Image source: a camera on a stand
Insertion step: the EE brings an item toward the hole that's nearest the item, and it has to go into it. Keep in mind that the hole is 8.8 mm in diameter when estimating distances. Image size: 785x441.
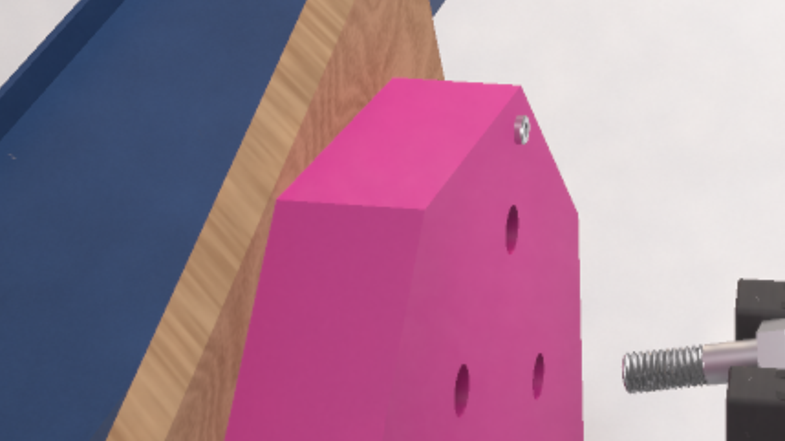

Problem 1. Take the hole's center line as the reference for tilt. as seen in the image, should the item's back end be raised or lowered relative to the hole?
it should be lowered.
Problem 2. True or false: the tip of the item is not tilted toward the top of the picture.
True
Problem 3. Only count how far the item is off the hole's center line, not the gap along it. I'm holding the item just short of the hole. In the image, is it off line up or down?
up
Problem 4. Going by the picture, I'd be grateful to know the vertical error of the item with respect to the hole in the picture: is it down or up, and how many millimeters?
Up, 2 mm
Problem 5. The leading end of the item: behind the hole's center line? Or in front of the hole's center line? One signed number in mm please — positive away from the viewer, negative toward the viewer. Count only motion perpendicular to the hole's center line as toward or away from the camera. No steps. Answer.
+1
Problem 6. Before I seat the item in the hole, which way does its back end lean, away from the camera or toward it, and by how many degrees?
Toward the camera, by 5.5 degrees.
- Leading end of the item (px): (627, 373)
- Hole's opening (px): (538, 376)
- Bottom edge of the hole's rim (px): (536, 400)
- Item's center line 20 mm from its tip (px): (731, 362)
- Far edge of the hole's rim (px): (543, 376)
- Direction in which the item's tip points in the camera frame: [-0.98, 0.12, 0.16]
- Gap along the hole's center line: 16 mm
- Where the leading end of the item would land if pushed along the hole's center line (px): (541, 367)
